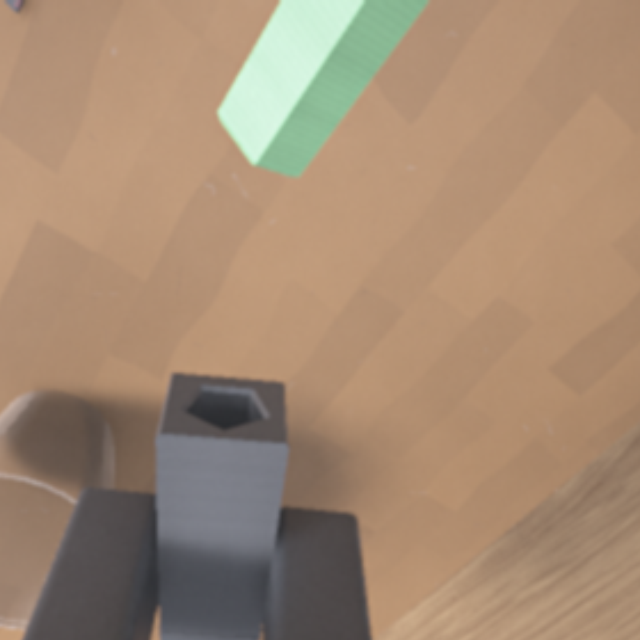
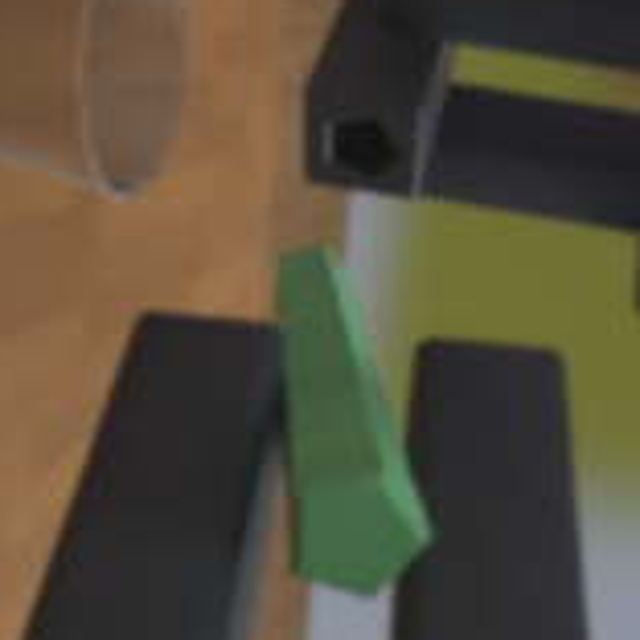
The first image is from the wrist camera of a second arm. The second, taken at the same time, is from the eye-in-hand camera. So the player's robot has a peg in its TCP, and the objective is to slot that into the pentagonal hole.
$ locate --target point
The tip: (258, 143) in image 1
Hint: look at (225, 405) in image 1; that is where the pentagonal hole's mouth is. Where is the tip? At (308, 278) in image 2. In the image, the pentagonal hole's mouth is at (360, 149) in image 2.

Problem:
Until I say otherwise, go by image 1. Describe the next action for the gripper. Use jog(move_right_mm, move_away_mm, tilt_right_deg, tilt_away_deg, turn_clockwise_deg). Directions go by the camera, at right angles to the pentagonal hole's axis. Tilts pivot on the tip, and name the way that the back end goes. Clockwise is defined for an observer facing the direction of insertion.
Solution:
jog(-1.5, -0.2, -29, 17, -1)
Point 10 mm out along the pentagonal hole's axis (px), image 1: (230, 331)
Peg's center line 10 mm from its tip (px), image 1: (323, 43)
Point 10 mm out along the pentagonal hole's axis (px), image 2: (344, 192)
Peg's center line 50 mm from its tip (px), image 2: (334, 423)
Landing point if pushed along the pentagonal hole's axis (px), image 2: (359, 140)
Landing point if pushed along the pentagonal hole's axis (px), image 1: (237, 405)
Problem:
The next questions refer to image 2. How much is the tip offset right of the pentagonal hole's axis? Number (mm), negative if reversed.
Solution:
-1
